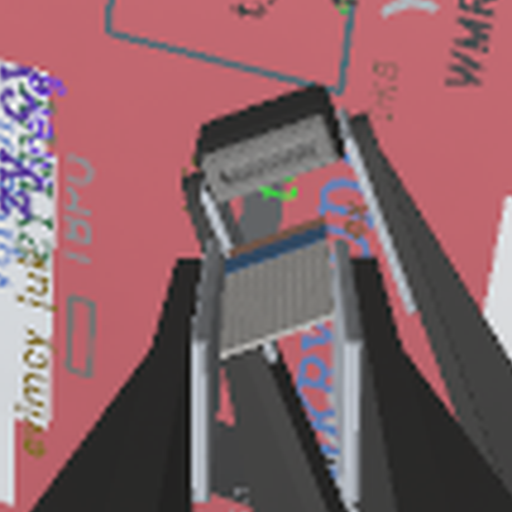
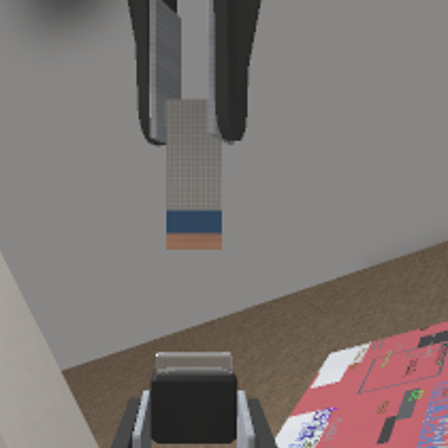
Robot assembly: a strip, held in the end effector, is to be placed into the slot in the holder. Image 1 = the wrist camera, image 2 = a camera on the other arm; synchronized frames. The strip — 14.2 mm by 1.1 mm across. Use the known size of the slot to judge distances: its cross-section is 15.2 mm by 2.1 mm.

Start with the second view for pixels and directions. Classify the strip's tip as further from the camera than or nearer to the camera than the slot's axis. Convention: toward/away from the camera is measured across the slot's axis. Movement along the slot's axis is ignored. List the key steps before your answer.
The second view: tip at (194, 249), slot at (193, 353)
The first view: tip at (276, 236), slot at (269, 163)
Let g be the gap along the axis, d the offset away from the second view's camera, and s the offset to the right in the second view
s ≈ 0.0 mm
In the second view it looks 26.8 mm out along the axis: 0.99 g + 0.15 d = 26.8
In the first view it looks 10.0 mm out along the axis: 0.25 g - 0.9 d - 0.35 s = 10.0
Solving: g = 27.6 mm, d = -3.4 mm
=> nearer
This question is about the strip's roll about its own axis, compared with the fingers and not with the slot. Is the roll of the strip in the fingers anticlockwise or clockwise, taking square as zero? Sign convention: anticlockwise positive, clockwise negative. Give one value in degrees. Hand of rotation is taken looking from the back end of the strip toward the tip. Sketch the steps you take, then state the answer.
Across its tip, its midline runs from (166, 249) to (221, 249)
Square in the fingers, that would run from (168, 249) to (220, 249)
So it's rolled about 20° anticlockwise
=> +20
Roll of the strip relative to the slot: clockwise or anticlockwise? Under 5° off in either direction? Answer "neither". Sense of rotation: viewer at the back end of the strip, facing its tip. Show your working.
Across its tip, its midline runs from (166, 249) to (221, 249)
Matched to the slot, that would run from (166, 249) to (221, 249)
So it's rolled about 0°
=> neither
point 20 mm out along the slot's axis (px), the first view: (268, 199)
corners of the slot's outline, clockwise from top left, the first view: (221, 173), (313, 141), (317, 153), (226, 185)
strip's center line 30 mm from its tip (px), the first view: (276, 313)
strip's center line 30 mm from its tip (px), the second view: (194, 129)
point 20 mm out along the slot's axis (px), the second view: (193, 278)
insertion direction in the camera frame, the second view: [0.00, 0.99, 0.14]
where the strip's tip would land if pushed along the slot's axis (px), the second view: (194, 355)
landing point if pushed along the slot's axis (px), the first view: (277, 182)
